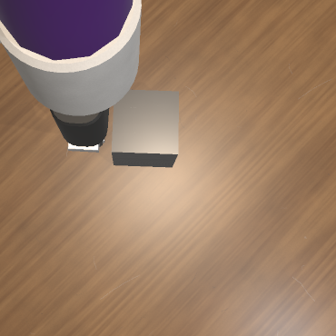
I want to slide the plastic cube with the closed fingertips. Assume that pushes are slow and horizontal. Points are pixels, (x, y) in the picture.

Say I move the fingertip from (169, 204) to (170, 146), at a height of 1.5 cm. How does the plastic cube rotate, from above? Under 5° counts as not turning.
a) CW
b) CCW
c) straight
b
